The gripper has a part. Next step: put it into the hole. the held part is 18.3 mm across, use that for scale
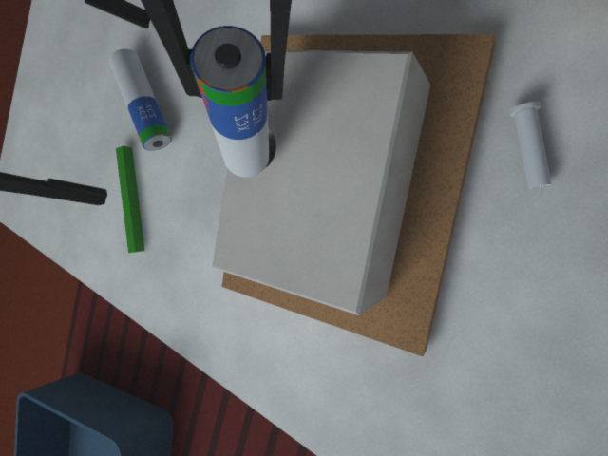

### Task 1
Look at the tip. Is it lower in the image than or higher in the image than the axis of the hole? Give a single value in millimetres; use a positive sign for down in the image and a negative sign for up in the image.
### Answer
3.9

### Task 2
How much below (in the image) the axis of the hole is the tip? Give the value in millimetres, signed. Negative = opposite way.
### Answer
3.9

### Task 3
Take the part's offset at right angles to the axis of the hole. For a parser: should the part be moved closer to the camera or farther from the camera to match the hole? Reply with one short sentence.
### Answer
It should be moved farther from the camera.

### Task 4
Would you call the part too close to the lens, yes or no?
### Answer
Yes

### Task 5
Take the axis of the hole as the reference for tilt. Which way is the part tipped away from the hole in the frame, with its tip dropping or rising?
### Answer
dropping

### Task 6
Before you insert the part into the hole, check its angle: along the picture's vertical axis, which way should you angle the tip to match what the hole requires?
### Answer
Up

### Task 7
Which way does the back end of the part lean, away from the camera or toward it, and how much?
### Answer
Toward the camera, 27 degrees.

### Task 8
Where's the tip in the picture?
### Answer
(246, 155)

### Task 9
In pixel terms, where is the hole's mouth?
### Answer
(257, 148)

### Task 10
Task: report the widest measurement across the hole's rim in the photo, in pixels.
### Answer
45 px

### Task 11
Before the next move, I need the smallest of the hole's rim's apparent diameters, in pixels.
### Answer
37 px

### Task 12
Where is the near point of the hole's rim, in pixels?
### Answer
(275, 153)

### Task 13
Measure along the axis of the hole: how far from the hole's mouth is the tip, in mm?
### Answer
8.0 mm

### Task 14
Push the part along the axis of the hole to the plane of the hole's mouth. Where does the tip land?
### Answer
(257, 158)

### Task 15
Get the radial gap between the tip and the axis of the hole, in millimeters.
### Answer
4.2 mm
